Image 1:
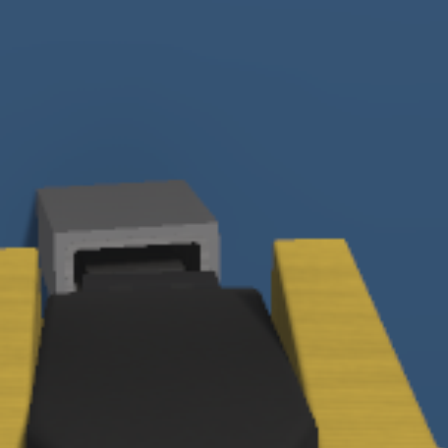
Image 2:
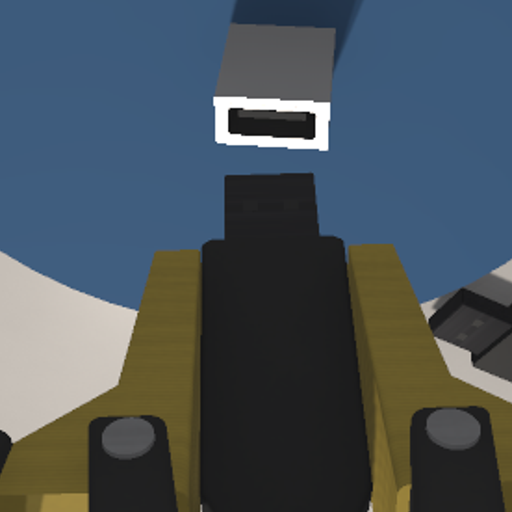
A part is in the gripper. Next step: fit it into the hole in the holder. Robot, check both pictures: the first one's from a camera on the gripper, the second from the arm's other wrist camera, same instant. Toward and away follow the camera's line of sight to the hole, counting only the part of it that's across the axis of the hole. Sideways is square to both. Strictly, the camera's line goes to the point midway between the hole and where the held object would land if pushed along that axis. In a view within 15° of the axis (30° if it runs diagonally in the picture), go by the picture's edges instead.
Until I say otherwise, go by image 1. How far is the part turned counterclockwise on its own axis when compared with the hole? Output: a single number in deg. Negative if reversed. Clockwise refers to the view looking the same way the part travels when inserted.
0.0
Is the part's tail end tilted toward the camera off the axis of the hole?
Yes
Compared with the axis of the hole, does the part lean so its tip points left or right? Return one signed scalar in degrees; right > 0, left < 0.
+5.1
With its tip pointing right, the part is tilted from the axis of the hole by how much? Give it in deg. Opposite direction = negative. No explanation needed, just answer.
+5.1
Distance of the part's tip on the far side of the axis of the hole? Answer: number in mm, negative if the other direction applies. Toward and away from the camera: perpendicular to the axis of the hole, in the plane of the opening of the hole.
-1.3
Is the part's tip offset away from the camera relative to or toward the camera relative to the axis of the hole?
Toward
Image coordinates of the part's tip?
(149, 295)
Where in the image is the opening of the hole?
(137, 270)
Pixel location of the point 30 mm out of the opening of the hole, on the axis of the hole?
(198, 382)
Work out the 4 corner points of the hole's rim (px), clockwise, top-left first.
(73, 249), (200, 241), (201, 290), (74, 299)
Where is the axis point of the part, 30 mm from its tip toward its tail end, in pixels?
(163, 400)
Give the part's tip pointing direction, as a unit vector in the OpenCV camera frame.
[0.01, -0.16, 0.99]
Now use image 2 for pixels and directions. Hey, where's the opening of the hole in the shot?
(271, 123)
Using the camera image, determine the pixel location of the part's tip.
(268, 184)
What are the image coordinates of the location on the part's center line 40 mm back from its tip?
(283, 461)
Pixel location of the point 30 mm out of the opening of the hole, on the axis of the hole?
(248, 284)
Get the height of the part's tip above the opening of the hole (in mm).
11.3 mm
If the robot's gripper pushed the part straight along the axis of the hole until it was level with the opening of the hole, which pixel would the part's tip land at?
(276, 129)
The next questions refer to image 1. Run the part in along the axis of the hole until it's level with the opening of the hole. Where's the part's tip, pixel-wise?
(130, 260)
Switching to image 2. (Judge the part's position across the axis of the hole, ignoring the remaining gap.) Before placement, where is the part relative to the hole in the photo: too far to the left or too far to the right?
It's too far to the right.
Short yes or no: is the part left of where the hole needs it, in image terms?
No
